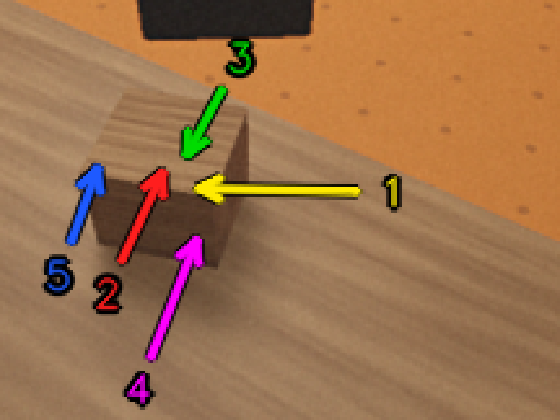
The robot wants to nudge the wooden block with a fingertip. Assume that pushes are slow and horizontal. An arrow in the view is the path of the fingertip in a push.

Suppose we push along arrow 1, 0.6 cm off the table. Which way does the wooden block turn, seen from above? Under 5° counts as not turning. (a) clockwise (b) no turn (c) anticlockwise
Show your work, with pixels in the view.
The push goes from [356, 191] to [199, 188].
In the view, it goes mostly left.
The center of mass is at [171, 176]. Projected to the push's height, it's at [174, 199].
The push's line passes above the center of mass.
Pushing left, above the center of mass, turns it counterclockwise.
Answer: c
